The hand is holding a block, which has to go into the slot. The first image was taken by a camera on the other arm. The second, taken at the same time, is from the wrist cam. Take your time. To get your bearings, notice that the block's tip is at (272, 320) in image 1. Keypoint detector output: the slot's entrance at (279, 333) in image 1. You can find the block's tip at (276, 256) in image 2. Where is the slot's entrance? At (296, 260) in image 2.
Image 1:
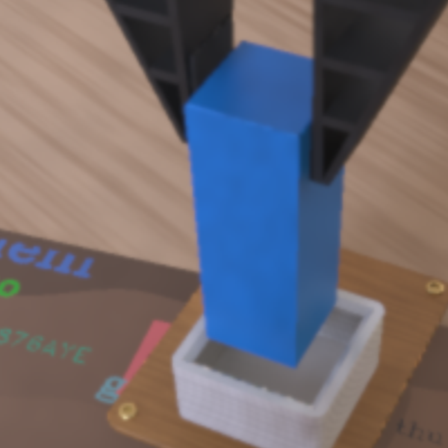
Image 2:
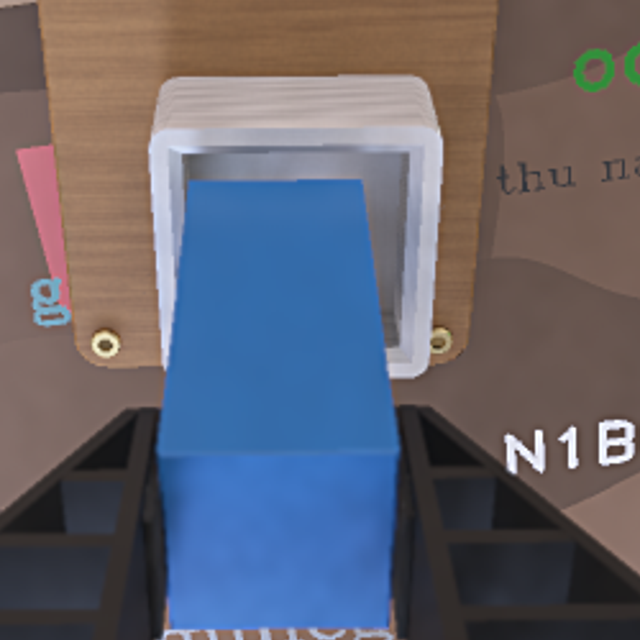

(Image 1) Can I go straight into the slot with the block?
Yes. It's lined up and straight, so guide it straight in.
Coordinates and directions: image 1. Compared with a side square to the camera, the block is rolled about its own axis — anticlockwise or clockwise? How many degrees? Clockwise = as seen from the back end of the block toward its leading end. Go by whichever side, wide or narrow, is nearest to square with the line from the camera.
clockwise, 26°
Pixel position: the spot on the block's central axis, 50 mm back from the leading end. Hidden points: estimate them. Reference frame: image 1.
(269, 151)
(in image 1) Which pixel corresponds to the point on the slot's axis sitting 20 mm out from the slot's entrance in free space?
(279, 274)
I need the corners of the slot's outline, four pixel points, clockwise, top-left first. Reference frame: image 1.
(251, 273), (364, 311), (311, 400), (192, 357)
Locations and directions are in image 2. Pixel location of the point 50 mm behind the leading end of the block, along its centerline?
(278, 460)
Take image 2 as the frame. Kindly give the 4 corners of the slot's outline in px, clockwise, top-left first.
(181, 158), (411, 157), (400, 353), (191, 355)
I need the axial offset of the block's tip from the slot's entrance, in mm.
1.8 mm
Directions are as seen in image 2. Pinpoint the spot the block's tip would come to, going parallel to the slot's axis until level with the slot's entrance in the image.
(276, 250)
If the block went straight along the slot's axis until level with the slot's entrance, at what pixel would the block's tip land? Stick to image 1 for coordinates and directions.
(272, 325)
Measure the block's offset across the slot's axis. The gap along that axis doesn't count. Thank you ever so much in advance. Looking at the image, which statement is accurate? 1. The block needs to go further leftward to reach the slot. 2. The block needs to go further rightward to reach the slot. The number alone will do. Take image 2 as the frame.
2
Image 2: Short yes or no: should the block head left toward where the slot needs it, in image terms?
No
